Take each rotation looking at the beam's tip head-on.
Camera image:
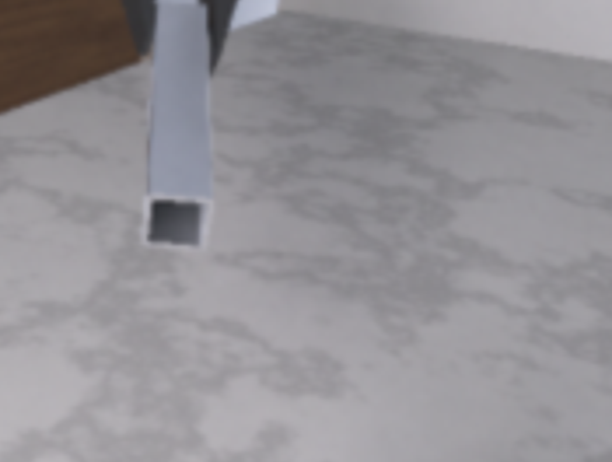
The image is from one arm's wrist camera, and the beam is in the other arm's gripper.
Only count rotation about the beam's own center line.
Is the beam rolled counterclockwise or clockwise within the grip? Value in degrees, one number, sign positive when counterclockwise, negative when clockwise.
15
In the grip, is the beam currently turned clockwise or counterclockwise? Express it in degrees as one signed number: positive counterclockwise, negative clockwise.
15
